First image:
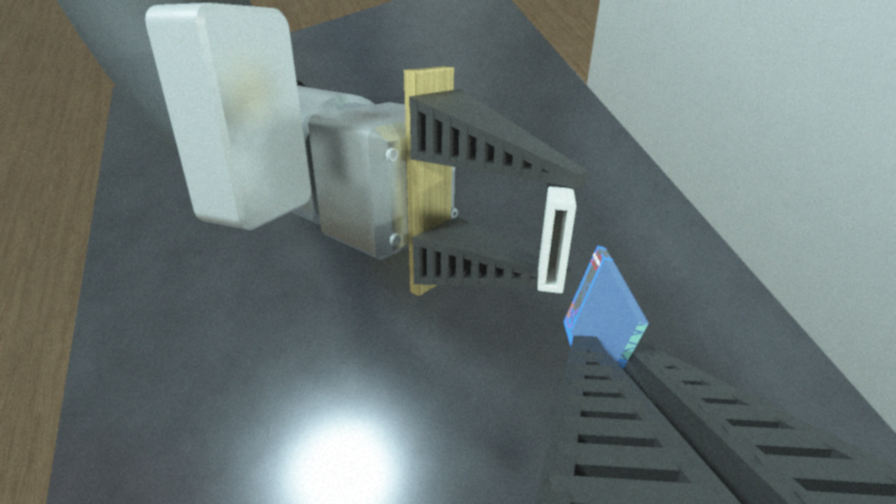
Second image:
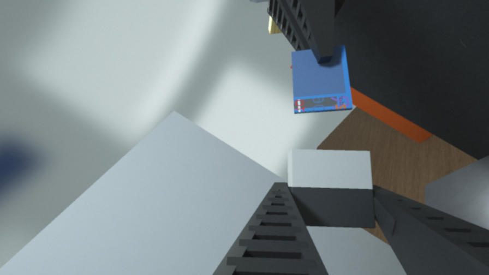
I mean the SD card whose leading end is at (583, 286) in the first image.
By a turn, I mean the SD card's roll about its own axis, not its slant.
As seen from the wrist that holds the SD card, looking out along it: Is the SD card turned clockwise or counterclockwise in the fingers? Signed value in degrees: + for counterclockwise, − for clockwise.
-13

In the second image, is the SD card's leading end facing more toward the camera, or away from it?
Toward
